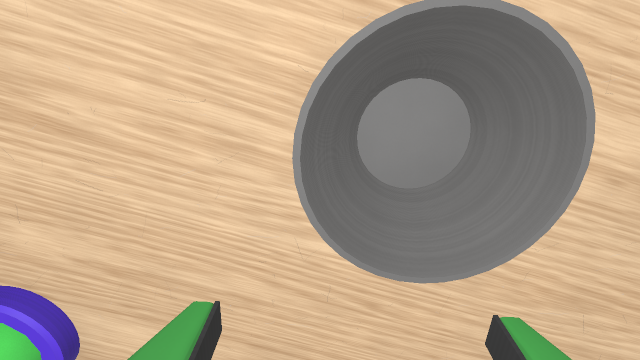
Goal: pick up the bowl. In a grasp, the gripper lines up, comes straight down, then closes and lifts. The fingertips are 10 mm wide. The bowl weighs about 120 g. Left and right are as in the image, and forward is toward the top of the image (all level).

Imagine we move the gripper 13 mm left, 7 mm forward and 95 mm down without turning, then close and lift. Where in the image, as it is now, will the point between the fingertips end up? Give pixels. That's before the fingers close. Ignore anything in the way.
(316, 170)

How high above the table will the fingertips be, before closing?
35 mm

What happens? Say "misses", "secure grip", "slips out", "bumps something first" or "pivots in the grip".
pivots in the grip

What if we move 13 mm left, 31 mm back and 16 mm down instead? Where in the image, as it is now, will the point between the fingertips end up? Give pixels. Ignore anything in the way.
(307, 358)

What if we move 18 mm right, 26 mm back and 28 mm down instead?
(396, 320)

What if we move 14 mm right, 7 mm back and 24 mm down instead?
(392, 284)
